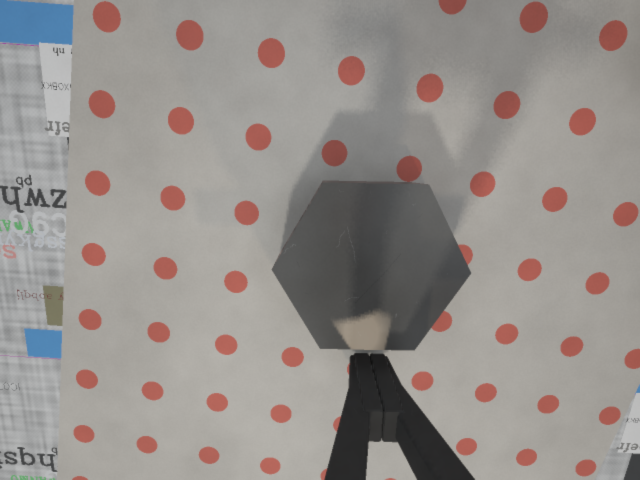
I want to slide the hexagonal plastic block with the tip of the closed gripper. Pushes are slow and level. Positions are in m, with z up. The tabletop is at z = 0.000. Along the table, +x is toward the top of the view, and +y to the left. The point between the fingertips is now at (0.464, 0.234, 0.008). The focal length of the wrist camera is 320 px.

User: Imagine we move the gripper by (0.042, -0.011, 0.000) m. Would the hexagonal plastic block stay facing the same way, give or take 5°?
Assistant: No

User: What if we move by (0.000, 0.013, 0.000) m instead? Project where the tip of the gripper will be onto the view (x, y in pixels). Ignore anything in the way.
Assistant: (342, 365)

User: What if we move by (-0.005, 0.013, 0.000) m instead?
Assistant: (342, 374)

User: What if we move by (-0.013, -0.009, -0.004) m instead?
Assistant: (383, 382)
